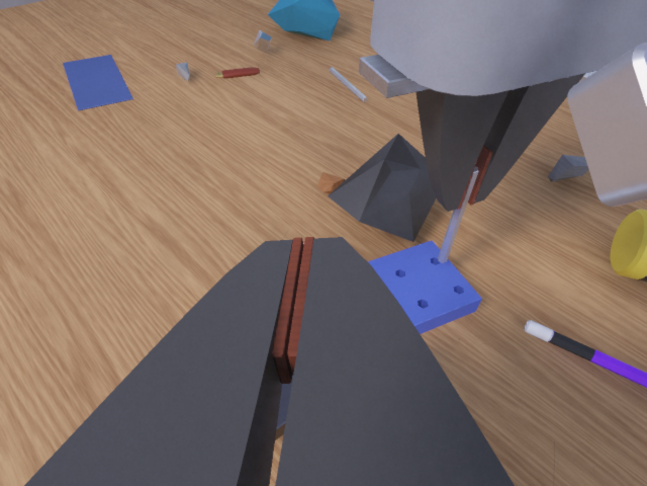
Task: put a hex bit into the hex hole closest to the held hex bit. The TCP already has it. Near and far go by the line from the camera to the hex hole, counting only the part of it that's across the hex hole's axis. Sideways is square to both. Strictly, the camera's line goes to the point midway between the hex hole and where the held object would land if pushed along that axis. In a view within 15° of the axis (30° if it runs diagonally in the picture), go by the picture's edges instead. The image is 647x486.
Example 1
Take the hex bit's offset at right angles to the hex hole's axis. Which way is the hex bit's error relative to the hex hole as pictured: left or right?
Right

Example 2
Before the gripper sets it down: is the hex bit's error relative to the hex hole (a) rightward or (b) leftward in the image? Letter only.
a

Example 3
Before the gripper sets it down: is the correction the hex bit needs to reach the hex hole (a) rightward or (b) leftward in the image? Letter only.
b

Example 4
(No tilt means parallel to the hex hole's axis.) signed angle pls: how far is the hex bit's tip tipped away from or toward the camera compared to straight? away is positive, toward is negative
+5°

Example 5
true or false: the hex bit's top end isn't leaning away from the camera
true

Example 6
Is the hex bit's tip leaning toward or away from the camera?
It's leaning away from the camera.
